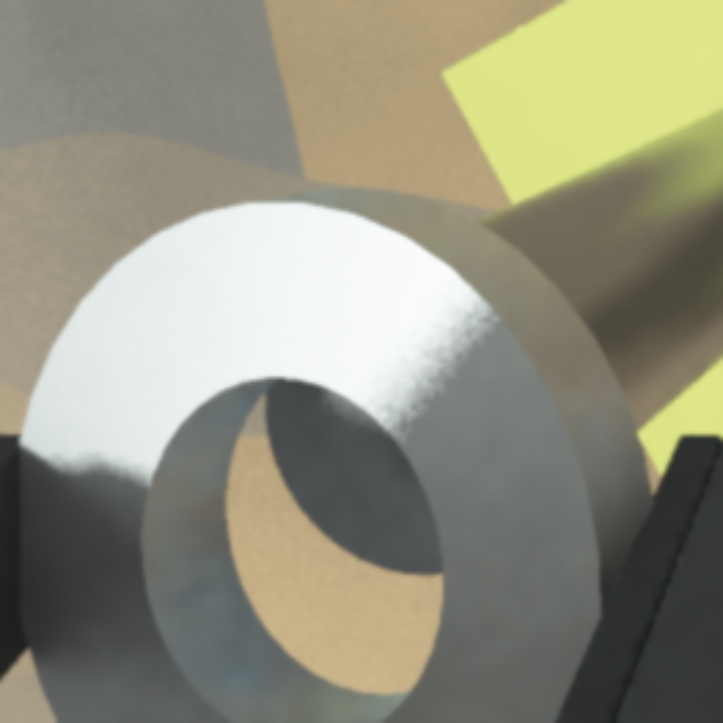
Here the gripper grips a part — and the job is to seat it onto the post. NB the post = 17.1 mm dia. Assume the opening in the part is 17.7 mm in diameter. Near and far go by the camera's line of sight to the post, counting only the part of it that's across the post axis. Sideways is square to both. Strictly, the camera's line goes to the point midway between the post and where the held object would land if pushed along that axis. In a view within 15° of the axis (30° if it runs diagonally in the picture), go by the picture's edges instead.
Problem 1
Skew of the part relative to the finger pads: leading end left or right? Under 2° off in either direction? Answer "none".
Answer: Right
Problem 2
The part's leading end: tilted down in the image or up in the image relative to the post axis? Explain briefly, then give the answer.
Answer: Leading end at [365, 520]
10 mm back along its center line: [181, 615]
If it were straight, that would be at [198, 639]
The difference has a component of 28.9 px up in the image
At about 22.61 px/mm, that's 28.9 / 22.61 = 1.3 mm
Its back end leans asin(1.3 / 10) = 7° that way, so its leading end points down in the image
=> Down
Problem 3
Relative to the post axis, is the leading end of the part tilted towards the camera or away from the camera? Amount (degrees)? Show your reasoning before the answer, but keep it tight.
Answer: If it were straight, the part would be seen about 47° from end-on
It's seen about 48° from end-on
Its back end leans 48 - 47 = 1° away from the camera, so its leading end points towards the camera
=> Towards, 1°
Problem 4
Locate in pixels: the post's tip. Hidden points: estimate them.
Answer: [403, 426]
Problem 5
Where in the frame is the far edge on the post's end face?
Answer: [294, 500]
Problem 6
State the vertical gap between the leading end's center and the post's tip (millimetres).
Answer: 4.3 mm
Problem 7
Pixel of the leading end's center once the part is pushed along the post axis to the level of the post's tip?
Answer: [423, 479]
